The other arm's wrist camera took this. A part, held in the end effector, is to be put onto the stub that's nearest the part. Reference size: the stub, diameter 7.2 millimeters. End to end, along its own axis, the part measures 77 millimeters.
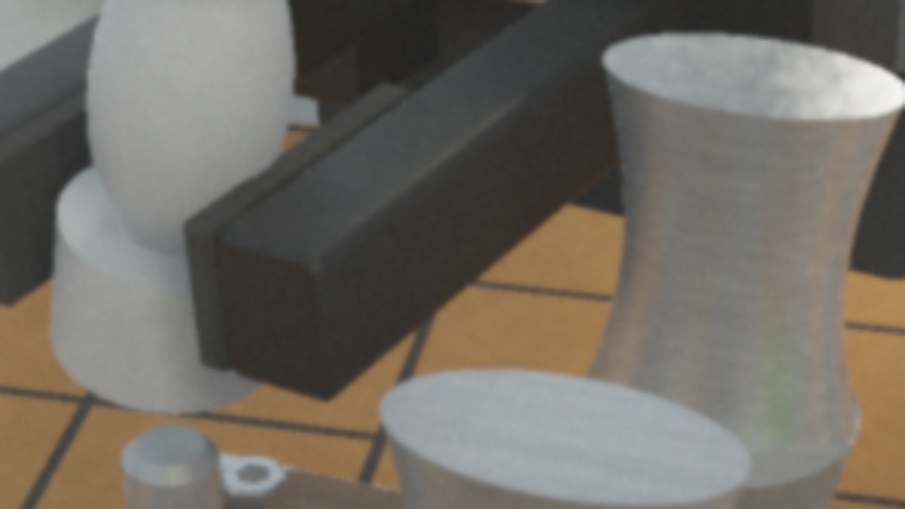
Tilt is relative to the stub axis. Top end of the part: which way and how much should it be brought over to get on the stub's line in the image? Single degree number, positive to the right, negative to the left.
-7.7°

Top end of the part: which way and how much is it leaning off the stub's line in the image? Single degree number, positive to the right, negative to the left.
7.7°

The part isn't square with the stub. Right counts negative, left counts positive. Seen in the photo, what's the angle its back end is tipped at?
-7.7°

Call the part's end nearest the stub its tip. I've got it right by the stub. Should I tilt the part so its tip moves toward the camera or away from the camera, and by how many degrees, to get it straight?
Tip toward the camera, 6.3°

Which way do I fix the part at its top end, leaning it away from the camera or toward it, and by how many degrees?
Away from the camera, 6.3°
